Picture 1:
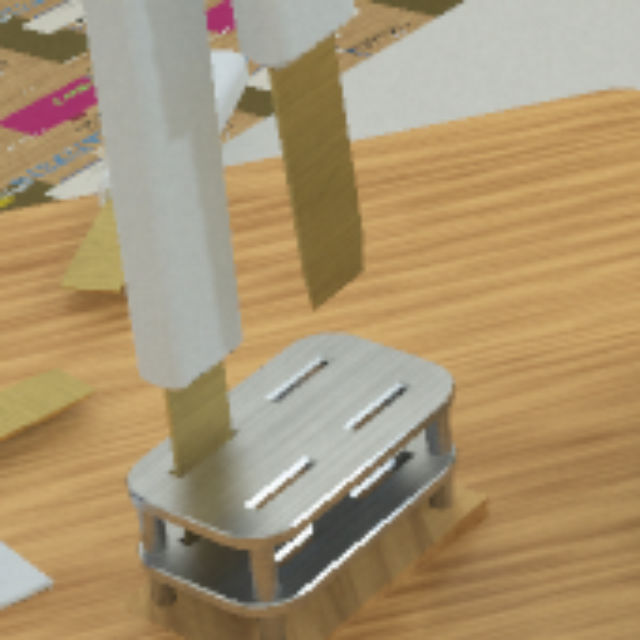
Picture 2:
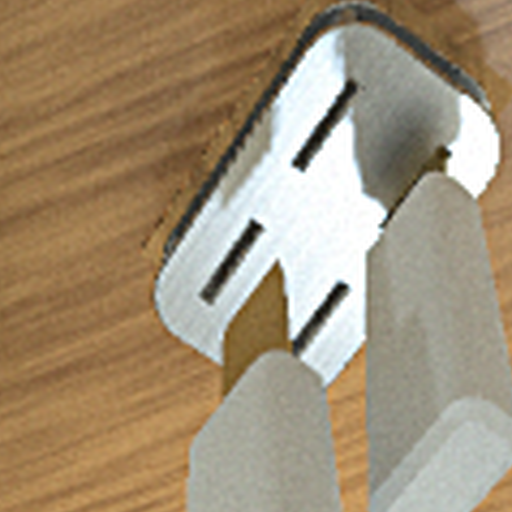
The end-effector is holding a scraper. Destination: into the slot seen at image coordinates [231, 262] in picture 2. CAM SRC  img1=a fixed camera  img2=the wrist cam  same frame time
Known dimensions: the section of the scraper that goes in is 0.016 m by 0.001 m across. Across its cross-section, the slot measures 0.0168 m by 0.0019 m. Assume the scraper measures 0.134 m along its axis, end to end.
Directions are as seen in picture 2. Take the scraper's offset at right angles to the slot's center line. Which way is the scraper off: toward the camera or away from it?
Toward the camera, 6.9 mm.

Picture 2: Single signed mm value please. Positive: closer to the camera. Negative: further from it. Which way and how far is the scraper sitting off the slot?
6.9

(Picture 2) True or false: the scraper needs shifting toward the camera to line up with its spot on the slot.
False

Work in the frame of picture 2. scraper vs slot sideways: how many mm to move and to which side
4.3 mm, left

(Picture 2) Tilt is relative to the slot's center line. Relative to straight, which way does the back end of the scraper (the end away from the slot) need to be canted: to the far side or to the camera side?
Far side

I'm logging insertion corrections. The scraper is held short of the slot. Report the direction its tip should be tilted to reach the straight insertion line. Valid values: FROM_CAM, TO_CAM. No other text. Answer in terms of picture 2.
TO_CAM

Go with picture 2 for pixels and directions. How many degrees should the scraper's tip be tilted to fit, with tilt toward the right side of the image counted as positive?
3°
